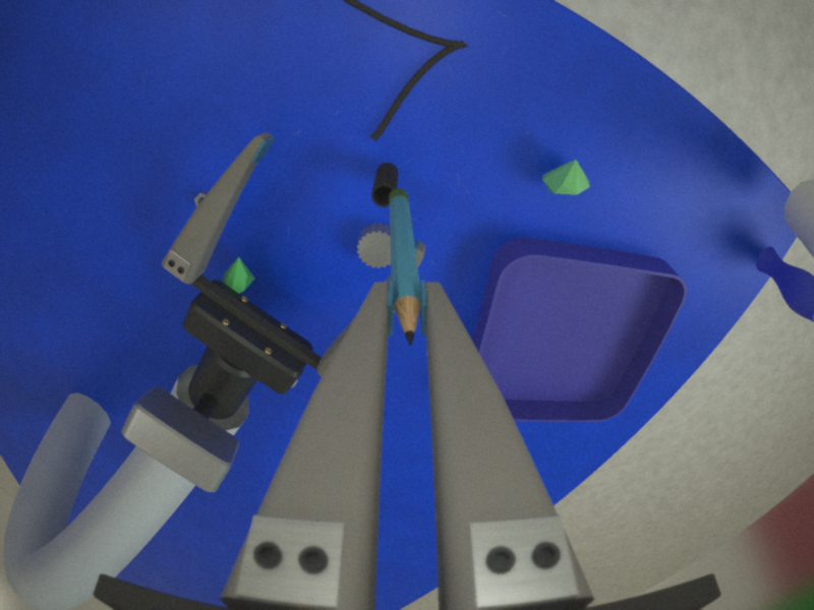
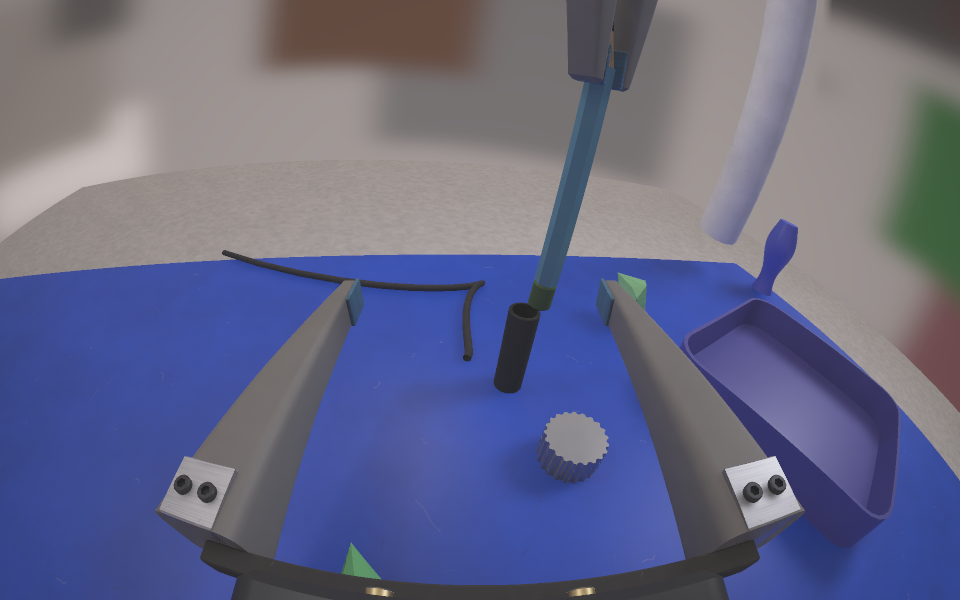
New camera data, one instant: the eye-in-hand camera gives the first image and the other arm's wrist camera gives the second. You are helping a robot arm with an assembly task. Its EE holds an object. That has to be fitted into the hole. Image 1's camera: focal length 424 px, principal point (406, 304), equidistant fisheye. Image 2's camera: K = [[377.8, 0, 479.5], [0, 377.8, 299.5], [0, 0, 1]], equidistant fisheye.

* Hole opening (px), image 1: (383, 195)
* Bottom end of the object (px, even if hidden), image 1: (398, 196)
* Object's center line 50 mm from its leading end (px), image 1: (401, 235)
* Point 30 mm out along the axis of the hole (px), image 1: (380, 216)
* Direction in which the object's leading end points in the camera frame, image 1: [-0.05, -0.58, 0.81]
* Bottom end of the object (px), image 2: (538, 305)
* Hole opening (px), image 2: (524, 310)
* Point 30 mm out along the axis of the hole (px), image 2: (538, 249)
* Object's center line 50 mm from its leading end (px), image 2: (568, 201)
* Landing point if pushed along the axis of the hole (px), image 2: (538, 306)
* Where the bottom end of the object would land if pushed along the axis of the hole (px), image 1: (398, 196)
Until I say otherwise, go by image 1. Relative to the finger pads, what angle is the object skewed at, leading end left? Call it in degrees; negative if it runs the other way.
3
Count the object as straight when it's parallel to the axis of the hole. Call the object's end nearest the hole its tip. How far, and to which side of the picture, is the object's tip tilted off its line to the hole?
3° to the left
